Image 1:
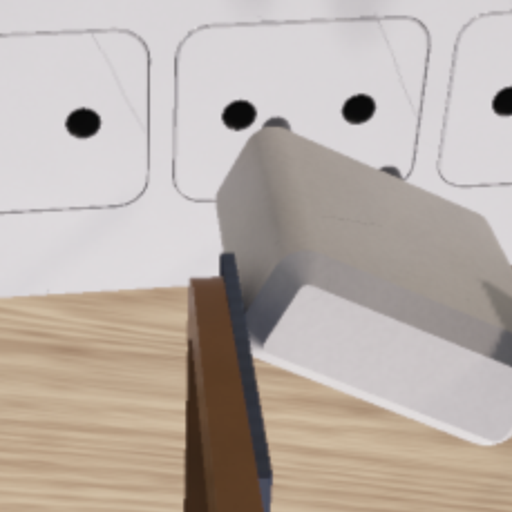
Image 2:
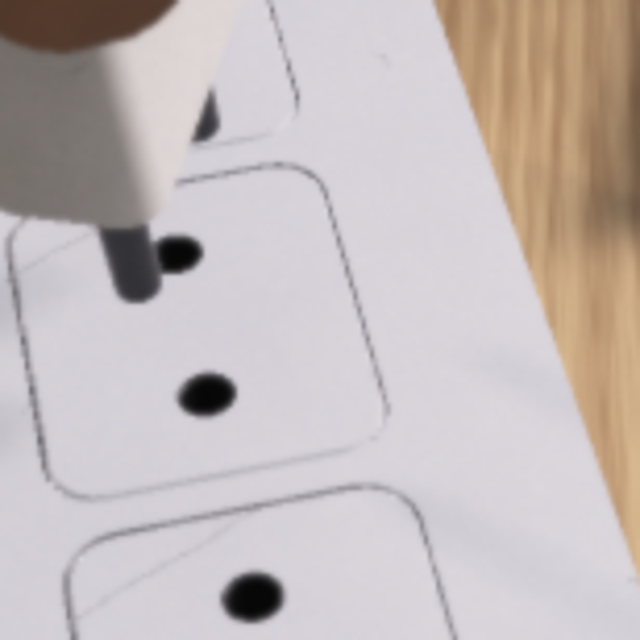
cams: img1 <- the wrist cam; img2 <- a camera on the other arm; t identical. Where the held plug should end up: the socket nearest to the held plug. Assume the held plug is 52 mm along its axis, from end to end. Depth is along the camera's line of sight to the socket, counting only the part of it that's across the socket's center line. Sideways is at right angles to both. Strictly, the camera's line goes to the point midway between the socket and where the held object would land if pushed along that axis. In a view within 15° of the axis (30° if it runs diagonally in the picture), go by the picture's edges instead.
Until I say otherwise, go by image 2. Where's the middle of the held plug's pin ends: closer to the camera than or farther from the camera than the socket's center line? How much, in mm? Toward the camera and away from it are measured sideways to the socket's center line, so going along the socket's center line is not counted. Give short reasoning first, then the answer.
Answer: Image 2: tip at x=169, y=207, socket at x=190, y=322
Image 1: tip at x=331, y=152, socket at x=299, y=112
Let g be the gap along the axis, d the offset away from image 2's camera, and s the offset to the right in image 2
s ≈ 0.0 mm
In image 2 it looks 10.5 mm out along the axis: 0.71 g + 0.7 d = 10.5
In image 1 it looks 1.9 mm across the axis (right is positive): 0.89 d - 0.46 s = 1.9
Solving: g = 12.7 mm, d = 2.1 mm
Answer: Farther, 2.1 mm
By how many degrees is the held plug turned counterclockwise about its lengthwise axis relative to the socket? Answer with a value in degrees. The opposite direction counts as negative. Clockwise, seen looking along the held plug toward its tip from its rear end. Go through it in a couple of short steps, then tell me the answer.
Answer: Across its tip, its midline runs from x=147, y=204 to x=191, y=209
Matched to the socket, that would run from x=146, y=212 to x=192, y=201
So it's rolled about 26° clockwise
Answer: -26
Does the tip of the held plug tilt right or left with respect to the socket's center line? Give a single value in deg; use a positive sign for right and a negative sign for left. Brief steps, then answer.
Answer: Tip at x=169, y=207
10 mm back along its center line: x=149, y=128
If it were straight, that would be at x=154, y=120
The difference has a component of 5.7 px left
At about 11.56 px/mm, that's 5.7 / 11.56 = 0.5 mm
Its rear end leans asin(0.5 / 10) = 3° that way, so its tip points right
Answer: 3
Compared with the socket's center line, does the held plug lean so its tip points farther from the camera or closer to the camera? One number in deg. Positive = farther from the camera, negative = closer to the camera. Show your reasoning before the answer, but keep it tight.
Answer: Tip at x=169, y=207
10 mm back along its center line: x=149, y=128
If it were straight, that would be at x=154, y=120
The difference has a component of 6.8 px closer to the camera
At about 7.64 px/mm, that's 6.8 / 7.64 = 0.9 mm
Its rear end leans asin(0.9 / 10) = 5° that way, so its tip points farther from the camera
Answer: 5
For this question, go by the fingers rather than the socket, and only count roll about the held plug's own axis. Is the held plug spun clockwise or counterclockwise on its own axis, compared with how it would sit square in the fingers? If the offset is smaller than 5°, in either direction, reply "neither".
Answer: Clockwise
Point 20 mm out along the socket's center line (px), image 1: x=330, y=179
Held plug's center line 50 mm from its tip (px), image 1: x=401, y=355
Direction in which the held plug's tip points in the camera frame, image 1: [-0.02, -0.47, 0.88]
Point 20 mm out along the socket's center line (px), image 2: x=161, y=159
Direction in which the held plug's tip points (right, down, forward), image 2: [0.09, 0.50, 0.86]
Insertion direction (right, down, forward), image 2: [0.06, 0.58, 0.81]
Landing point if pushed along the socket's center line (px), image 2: x=187, y=307
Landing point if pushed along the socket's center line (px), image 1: x=312, y=111
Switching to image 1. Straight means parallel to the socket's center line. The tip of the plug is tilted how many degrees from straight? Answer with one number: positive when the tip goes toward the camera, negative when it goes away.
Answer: -5°
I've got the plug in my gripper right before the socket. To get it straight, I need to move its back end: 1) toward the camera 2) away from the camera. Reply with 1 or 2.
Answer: 2
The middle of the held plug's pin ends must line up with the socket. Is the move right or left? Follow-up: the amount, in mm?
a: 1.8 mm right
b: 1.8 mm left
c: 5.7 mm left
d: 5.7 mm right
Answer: b
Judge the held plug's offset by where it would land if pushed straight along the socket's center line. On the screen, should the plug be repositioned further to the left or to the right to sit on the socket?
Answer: It should be repositioned further to the left.
